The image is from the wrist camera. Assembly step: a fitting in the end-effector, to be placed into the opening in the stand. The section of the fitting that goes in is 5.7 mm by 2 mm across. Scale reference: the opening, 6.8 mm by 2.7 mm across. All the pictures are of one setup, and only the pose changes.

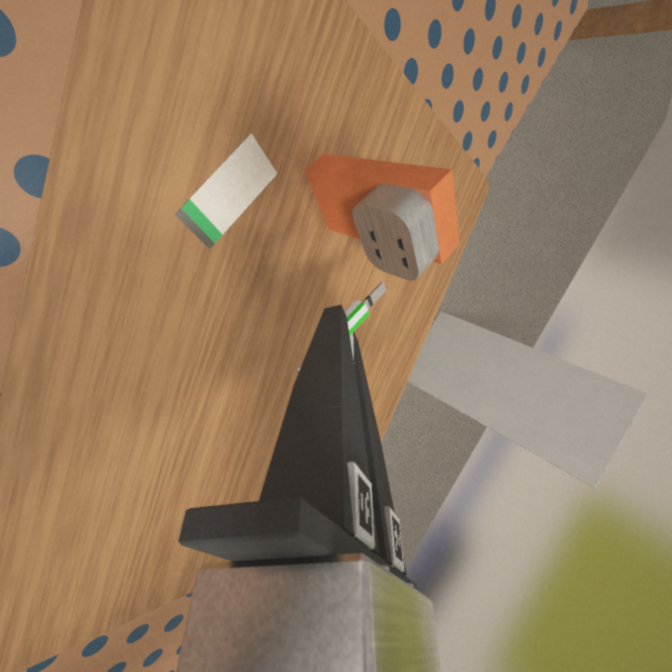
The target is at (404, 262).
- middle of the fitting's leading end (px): (383, 285)
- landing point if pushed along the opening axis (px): (404, 262)
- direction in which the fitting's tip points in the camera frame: [0.65, -0.70, 0.29]

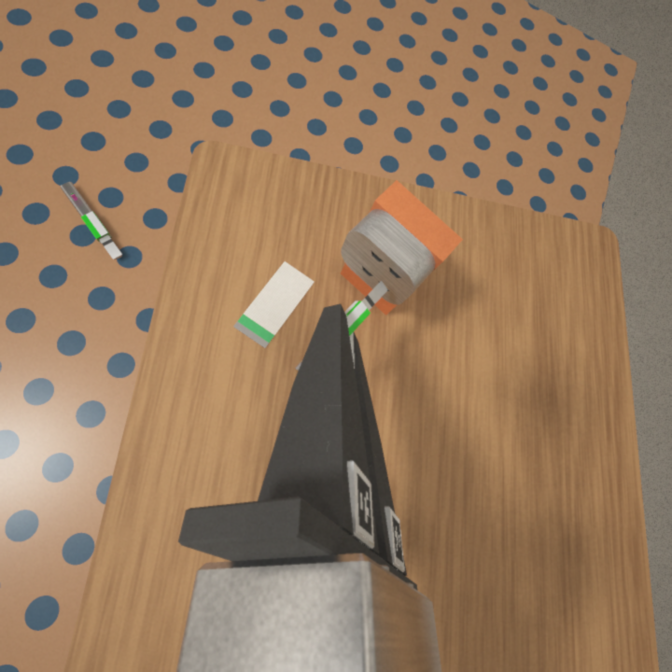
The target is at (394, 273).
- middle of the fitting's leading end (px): (383, 285)
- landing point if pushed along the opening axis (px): (391, 277)
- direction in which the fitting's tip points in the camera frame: [0.65, -0.70, 0.29]
